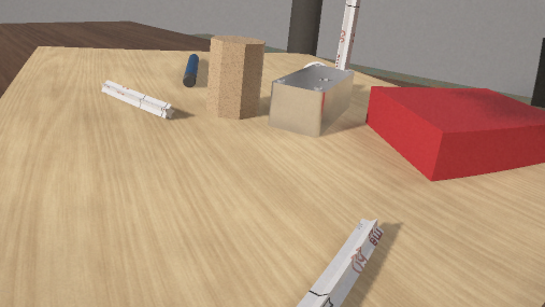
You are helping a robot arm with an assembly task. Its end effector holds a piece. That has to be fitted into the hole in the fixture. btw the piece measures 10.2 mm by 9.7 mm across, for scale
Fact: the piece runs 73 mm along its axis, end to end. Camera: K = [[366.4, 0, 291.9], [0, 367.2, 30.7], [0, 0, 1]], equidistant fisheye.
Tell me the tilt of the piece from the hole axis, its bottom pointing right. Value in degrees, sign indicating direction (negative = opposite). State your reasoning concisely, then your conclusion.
Bottom at [341, 68]
30 mm back along its center line: [348, 28]
If it were straight, that would be at [346, 27]
The difference has a component of 1.9 px right
At about 1.37 px/mm, that's 1.9 / 1.37 = 1.4 mm
Its rear end leans asin(1.4 / 30) = 3° that way, so its bottom points left
=> -3
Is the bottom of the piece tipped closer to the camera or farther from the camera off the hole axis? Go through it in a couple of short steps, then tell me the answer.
If it were straight, the piece would be seen about 79° from end-on
It's seen about 73° from end-on
Its rear end leans 79 - 73 = 6° closer to the camera, so its bottom points farther from the camera
=> Farther
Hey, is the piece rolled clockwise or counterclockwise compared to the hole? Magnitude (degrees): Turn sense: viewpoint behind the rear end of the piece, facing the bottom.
Hard to tell from this view: probably between 21 degrees clockwise and 16 degrees counterclockwise. I'd look again from closer, or from another side.
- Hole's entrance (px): [325, 79]
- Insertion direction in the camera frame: [-0.11, 0.99, 0.10]
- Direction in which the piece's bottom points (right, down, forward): [-0.14, 0.97, 0.22]
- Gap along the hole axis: 8.8 mm
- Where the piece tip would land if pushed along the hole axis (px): [339, 79]
